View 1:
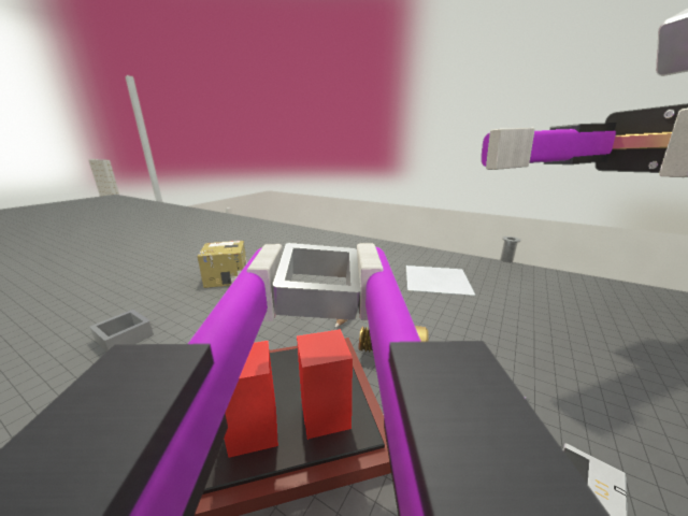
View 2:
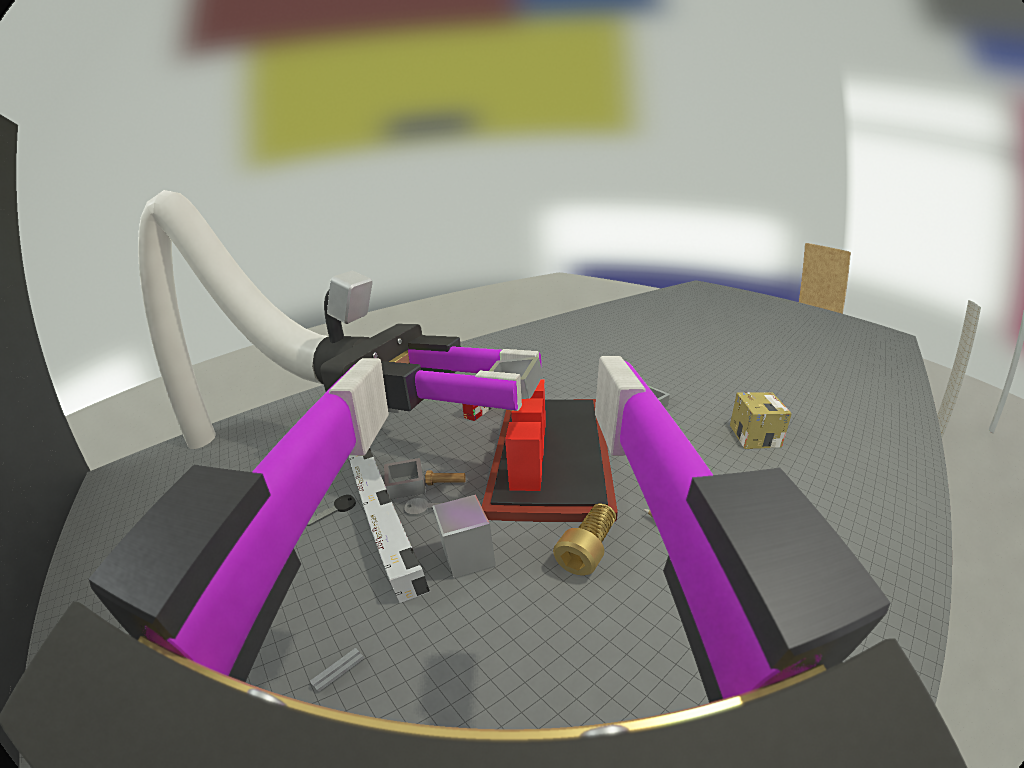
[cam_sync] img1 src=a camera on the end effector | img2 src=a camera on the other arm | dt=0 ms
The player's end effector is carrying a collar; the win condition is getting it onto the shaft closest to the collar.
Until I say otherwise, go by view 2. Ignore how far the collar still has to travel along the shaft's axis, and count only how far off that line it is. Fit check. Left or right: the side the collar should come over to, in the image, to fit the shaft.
Right
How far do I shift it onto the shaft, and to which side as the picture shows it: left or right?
4 mm to the right
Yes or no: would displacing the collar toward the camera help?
Yes
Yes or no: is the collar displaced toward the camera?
No
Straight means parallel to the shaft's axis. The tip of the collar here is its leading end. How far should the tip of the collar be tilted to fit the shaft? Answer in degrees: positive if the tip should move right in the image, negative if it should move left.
-12°
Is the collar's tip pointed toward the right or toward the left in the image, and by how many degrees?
Toward the right, 12°
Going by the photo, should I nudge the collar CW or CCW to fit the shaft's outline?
Nudge it 14° CCW.
